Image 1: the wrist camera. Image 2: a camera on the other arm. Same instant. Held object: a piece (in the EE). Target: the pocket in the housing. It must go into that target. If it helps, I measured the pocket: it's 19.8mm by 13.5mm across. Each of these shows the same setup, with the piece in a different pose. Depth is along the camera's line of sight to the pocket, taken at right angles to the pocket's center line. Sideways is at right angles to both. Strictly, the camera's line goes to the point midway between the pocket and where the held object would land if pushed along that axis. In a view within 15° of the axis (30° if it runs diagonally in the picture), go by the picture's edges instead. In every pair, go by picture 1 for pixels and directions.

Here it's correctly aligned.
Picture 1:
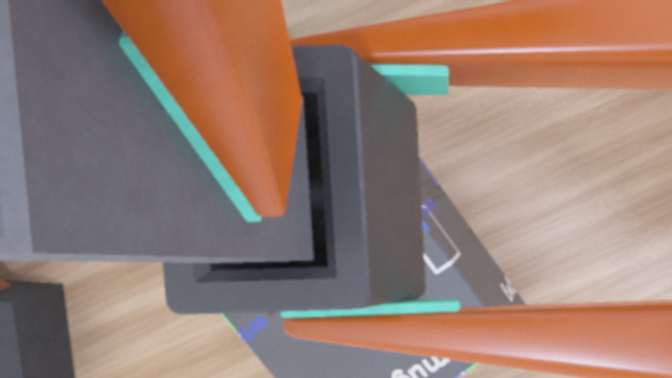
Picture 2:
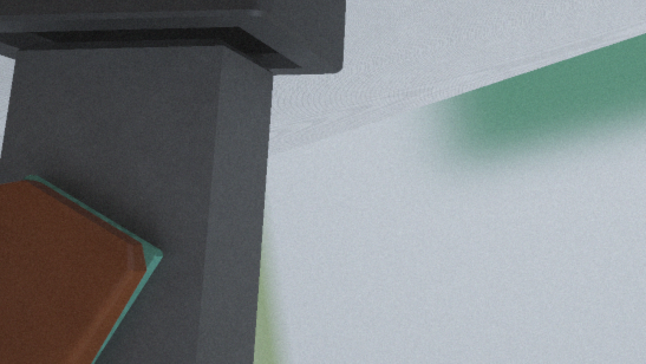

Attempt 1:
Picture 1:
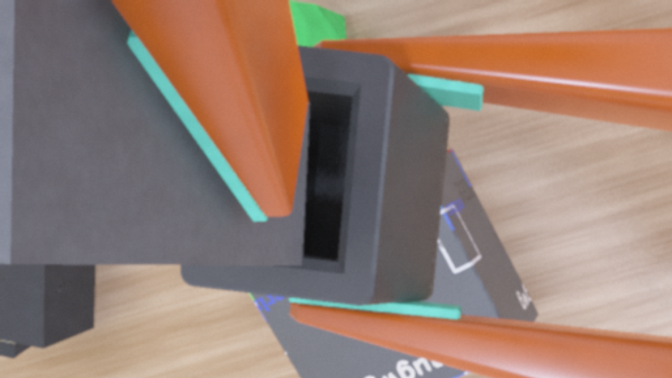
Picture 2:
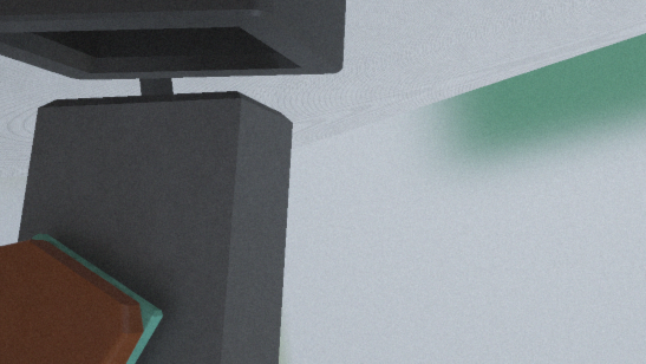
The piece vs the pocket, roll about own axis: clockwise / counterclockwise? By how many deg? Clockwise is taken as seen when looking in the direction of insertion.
2° counterclockwise

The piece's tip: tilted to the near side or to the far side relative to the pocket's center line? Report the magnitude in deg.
2° to the far side

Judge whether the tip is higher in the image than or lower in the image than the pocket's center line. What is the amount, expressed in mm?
2.0 mm lower

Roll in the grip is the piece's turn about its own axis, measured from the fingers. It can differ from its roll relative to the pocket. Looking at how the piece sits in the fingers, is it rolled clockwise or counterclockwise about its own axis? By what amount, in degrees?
6° clockwise

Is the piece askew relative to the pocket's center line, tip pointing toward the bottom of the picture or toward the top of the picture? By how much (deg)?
1° up
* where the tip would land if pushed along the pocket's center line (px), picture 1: [274, 185]

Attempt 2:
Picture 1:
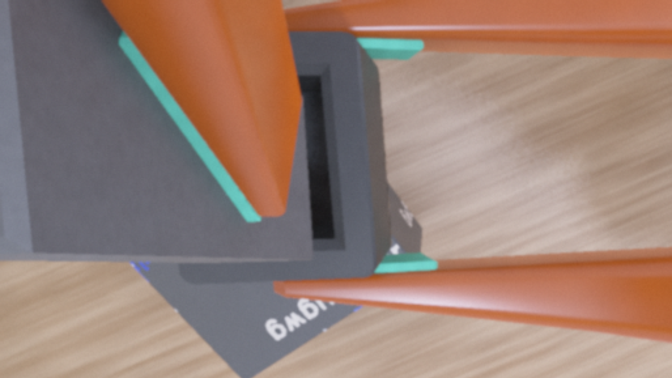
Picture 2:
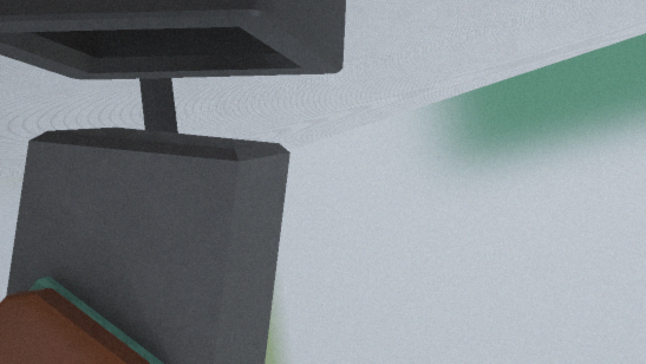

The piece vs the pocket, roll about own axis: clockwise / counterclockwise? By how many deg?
0°

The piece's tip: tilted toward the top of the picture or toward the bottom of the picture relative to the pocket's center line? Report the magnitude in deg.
7° down

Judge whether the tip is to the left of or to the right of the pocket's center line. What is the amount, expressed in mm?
0.3 mm right

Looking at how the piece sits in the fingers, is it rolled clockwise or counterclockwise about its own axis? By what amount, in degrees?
0°

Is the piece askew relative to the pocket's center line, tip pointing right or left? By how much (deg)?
10° right
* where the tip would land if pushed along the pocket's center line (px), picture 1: [272, 179]

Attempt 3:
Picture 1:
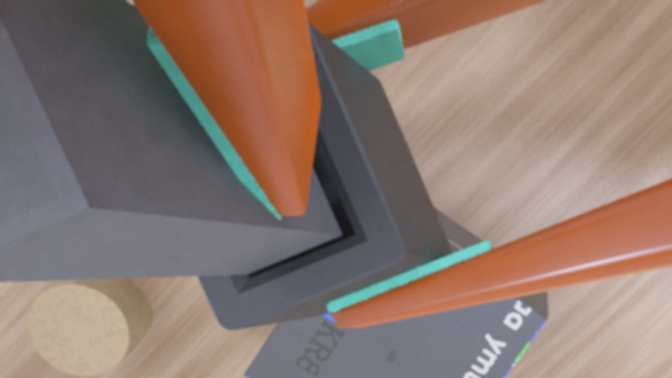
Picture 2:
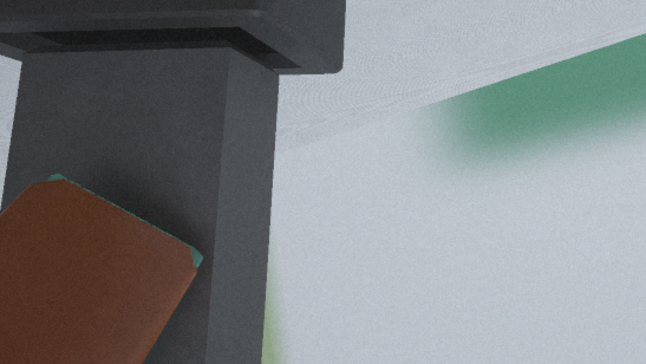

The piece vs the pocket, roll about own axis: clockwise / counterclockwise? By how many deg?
0°

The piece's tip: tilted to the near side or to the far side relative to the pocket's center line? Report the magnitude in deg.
0°

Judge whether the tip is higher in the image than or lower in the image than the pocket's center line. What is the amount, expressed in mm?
0.5 mm lower

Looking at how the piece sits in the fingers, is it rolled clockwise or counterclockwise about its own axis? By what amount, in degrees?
20° counterclockwise

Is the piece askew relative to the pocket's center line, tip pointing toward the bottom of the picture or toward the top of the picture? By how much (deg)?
0°
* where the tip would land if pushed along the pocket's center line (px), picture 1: [264, 180]

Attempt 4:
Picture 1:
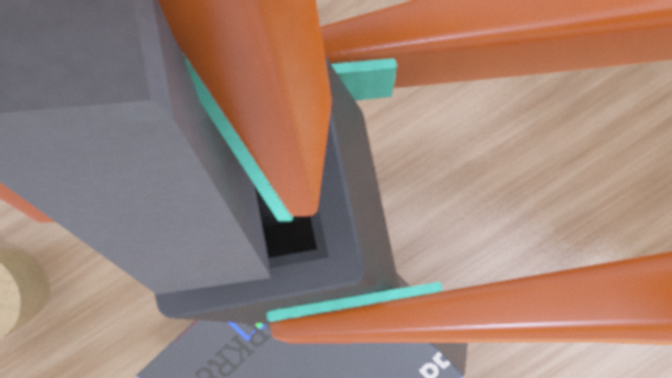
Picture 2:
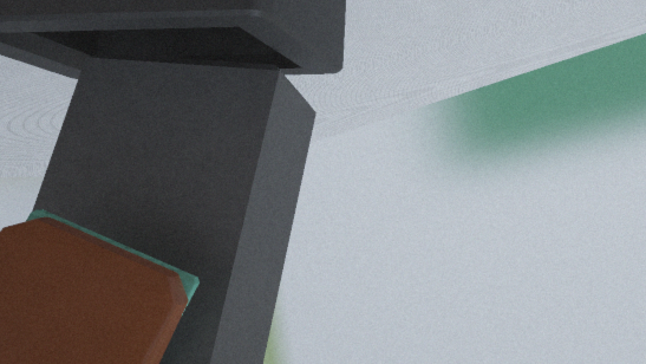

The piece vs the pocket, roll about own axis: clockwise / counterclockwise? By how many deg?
1° clockwise

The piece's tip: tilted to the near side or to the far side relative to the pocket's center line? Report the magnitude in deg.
4° to the far side

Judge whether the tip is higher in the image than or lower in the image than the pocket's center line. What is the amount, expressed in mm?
5.3 mm lower

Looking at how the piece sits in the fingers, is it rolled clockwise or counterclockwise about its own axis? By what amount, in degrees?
10° counterclockwise

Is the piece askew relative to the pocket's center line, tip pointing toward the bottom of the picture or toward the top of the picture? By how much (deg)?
10° down
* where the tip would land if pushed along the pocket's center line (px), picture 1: [207, 211]

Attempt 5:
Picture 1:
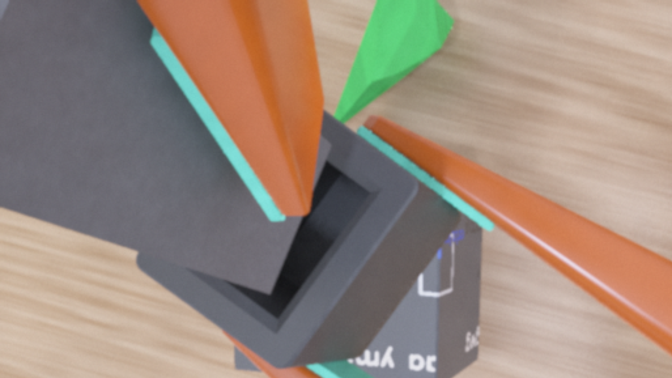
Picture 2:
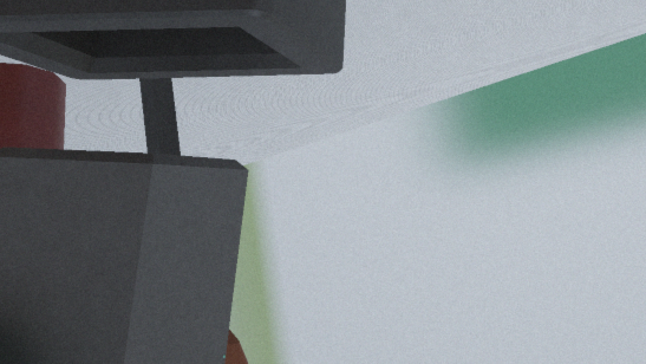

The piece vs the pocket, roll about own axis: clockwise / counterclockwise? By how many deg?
15° counterclockwise

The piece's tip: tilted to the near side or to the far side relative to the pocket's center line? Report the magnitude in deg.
2° to the near side

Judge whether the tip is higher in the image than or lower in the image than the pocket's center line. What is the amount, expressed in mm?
1.6 mm higher

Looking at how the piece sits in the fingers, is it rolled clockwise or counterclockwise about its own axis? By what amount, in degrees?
23° clockwise

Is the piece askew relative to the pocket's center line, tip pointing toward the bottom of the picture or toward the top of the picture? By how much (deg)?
5° down
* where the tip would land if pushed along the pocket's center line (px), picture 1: [287, 213]
